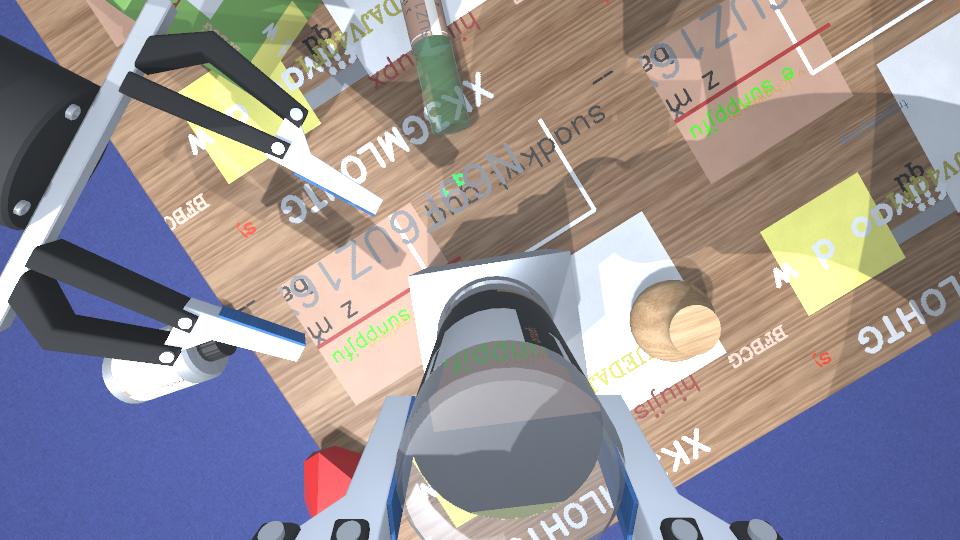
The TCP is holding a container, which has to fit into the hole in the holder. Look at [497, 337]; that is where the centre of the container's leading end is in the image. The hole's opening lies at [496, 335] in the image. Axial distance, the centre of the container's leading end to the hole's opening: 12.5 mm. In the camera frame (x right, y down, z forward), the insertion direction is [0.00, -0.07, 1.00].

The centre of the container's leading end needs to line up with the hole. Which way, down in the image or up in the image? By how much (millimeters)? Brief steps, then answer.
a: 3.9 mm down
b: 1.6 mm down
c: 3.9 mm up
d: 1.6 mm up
Leading end at [497, 337], hole at [496, 335]
Gap along the axis ≈ 12.5 mm
Pushed straight in, it lands at [496, 331]
Its miss has a component of 3.1 px up in the image
Scale that way ≈ 2.0 px/mm
Offset = 3.1 / 2.0 = 1.6 mm
So: b
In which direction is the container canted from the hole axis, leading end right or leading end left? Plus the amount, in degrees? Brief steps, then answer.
Leading end at [497, 337]
50 mm back along its center line: [501, 384]
If it were straight, that would be at [502, 371]
The difference has a component of 1.2 px left
At about 2.92 px/mm, that's 1.2 / 2.92 = 0.4 mm
Its rear end leans asin(0.4 / 50) = 0° that way
So: 0°
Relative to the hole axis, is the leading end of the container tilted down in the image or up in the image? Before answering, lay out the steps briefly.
Leading end at [497, 337]
50 mm back along its center line: [501, 384]
If it were straight, that would be at [502, 371]
The difference has a component of 13.2 px down in the image
At about 2.86 px/mm, that's 13.2 / 2.86 = 4.6 mm
Its rear end leans asin(4.6 / 50) = 5° that way, so its leading end points up in the image
So: Up
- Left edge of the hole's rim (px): [441, 334]
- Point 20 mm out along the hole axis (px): [497, 345]
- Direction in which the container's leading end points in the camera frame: [0.01, -0.16, 0.99]
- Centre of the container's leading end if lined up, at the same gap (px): [497, 341]
